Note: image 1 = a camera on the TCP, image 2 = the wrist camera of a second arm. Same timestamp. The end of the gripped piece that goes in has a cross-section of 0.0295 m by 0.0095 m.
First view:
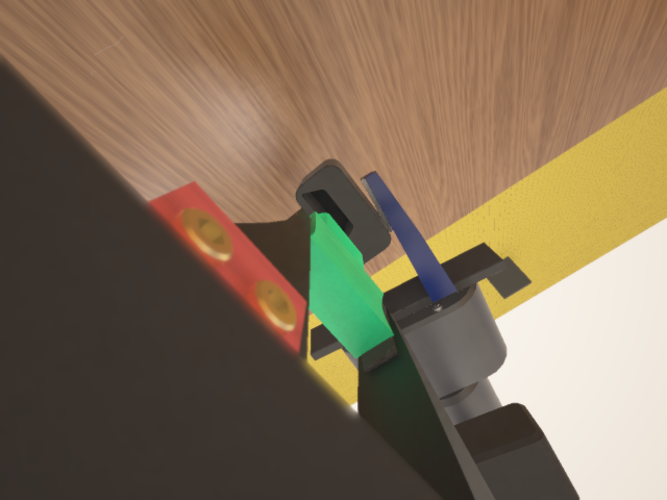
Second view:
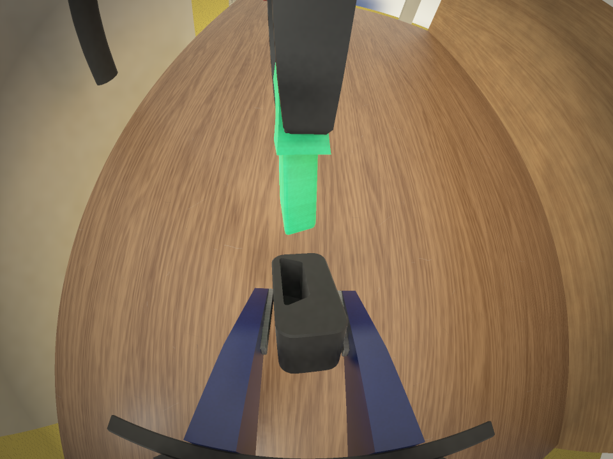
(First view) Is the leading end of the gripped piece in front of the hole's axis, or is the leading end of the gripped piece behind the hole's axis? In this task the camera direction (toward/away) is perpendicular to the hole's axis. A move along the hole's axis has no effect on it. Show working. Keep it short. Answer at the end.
The first view: tip at (335, 240), hole at (330, 214)
The second view: tip at (296, 213), hole at (293, 278)
Let g be the gap along the axis, d the offset away from the first view's camera, and s the offset to the right in the first view
s ≈ 2.3 mm
In the first view it looks 9.6 mm out along the axis: 0.27 g + 0.96 d - 0.03 s = 9.6
In the second view it looks 21.0 mm out along the axis: 0.78 g - 0.52 d - 0.35 s = 21.0
Solving: g = 29.2 mm, d = 1.9 mm
Final answer: behind
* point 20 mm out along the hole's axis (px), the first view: (330, 227)
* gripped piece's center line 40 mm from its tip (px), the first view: (334, 292)
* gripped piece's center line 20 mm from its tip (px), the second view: (296, 153)
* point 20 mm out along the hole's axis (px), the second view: (293, 234)
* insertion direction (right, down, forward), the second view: [-0.02, 0.89, 0.45]
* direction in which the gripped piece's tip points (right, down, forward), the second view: [-0.01, 0.89, 0.46]
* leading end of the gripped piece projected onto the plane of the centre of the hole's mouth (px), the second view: (295, 282)
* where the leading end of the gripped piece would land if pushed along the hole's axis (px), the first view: (335, 219)
